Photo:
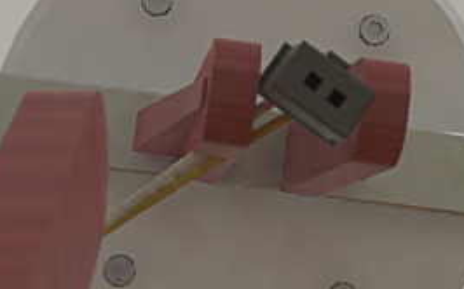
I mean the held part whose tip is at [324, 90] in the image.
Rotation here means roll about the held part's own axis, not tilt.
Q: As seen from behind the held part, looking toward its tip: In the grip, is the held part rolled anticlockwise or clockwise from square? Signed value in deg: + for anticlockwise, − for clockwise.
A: 28.5

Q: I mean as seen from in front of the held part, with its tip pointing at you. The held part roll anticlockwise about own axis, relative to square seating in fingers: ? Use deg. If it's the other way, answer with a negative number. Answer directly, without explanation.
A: -28.5

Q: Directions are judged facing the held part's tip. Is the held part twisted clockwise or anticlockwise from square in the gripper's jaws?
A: clockwise

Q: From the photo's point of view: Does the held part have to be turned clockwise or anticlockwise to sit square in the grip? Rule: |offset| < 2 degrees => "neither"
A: anticlockwise
